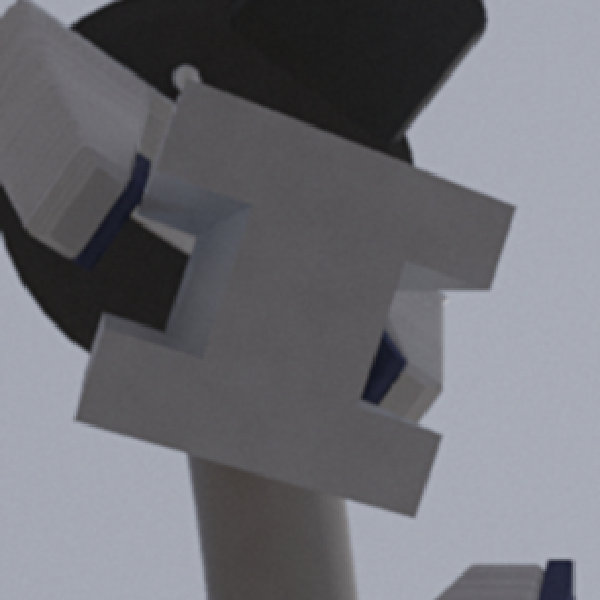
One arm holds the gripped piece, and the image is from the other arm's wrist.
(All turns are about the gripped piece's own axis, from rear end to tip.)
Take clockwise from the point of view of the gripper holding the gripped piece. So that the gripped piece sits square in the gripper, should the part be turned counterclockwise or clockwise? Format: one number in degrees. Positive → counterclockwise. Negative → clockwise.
15
